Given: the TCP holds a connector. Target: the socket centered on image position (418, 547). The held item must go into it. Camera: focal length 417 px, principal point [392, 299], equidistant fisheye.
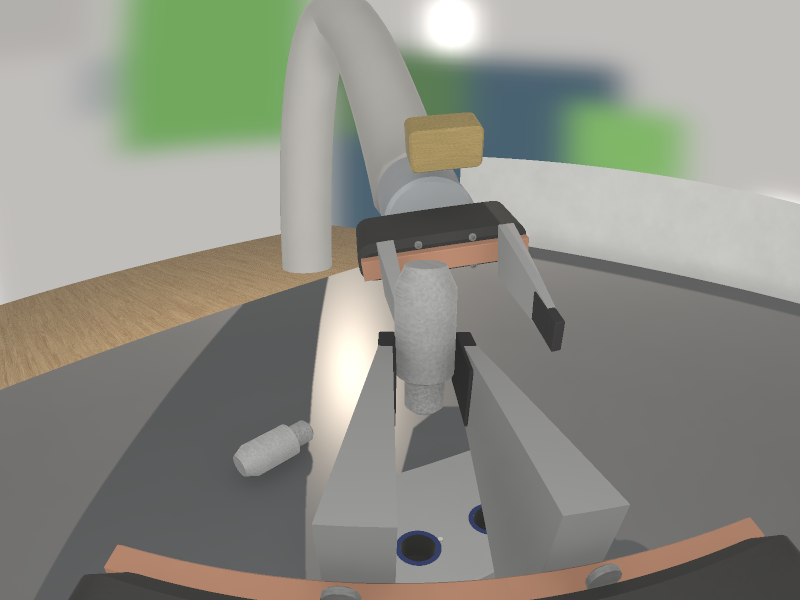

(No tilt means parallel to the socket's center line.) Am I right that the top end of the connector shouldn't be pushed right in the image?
No
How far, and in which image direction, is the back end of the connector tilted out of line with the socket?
2° to the left
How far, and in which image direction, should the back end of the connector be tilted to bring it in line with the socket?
2° to the right
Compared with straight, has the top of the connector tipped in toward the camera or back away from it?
It has tipped 2 degrees back away from the camera.
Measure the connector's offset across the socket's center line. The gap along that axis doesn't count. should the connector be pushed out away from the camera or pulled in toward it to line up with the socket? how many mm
pulled in toward the camera, 16.6 mm
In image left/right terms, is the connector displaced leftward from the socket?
Yes
